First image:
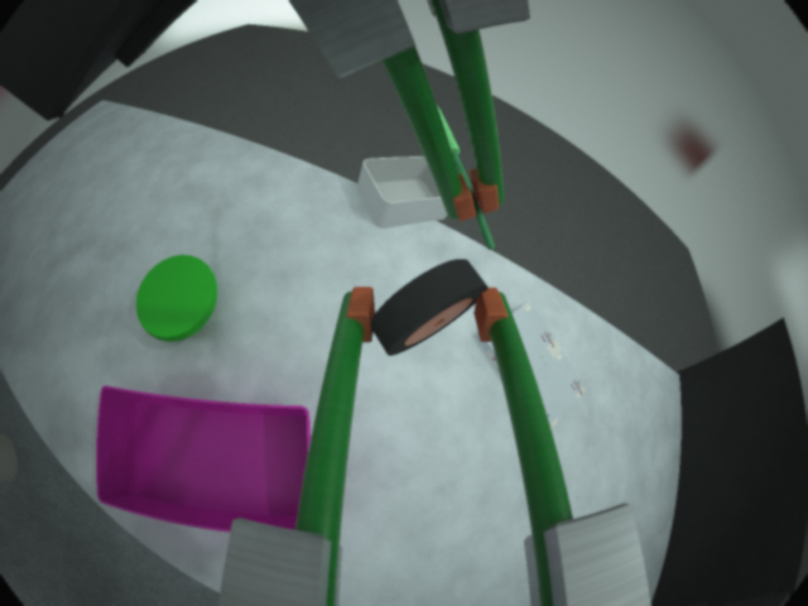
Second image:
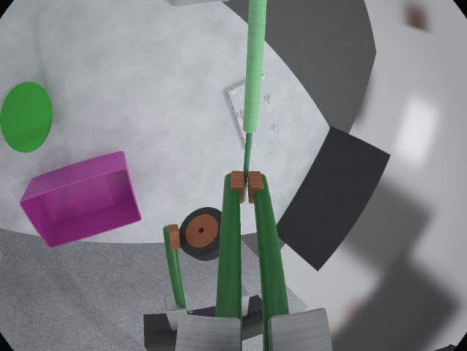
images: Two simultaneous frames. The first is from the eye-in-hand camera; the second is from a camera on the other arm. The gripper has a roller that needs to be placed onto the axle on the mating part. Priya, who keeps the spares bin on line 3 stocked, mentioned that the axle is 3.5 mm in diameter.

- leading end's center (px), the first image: [420, 295]
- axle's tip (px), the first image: [491, 249]
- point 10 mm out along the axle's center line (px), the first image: [498, 270]
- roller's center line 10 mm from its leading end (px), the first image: [435, 317]
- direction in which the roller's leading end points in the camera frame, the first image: [-0.53, -0.80, 0.27]
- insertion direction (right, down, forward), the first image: [-0.20, -0.93, 0.31]
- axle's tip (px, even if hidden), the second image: [242, 201]
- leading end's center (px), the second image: [201, 230]
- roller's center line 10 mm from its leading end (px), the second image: [206, 235]
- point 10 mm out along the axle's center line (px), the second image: [242, 209]
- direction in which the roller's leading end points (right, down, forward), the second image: [-0.31, -0.64, -0.71]
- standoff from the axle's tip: 16.6 mm
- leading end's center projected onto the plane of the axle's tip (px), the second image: [198, 218]
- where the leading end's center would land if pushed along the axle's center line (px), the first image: [410, 255]
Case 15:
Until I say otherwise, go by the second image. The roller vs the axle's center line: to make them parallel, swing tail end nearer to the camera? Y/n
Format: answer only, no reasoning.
yes
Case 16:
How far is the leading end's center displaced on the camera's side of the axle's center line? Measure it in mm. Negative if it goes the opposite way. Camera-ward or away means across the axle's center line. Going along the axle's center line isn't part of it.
14.3
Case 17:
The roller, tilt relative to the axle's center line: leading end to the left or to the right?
left
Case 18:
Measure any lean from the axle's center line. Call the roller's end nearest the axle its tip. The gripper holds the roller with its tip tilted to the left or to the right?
The tip is tilted to the left.
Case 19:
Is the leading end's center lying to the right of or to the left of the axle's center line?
left
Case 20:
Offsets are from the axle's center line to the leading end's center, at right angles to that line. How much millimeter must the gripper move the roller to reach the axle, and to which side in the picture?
33.0 mm to the right
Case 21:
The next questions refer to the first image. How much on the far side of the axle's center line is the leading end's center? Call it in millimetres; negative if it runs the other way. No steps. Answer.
-16.0
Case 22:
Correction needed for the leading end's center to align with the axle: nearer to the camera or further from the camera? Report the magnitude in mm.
16.0 mm further
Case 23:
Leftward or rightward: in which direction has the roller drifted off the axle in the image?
Leftward
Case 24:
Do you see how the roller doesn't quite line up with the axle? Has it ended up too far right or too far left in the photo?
It's ended up too far left.
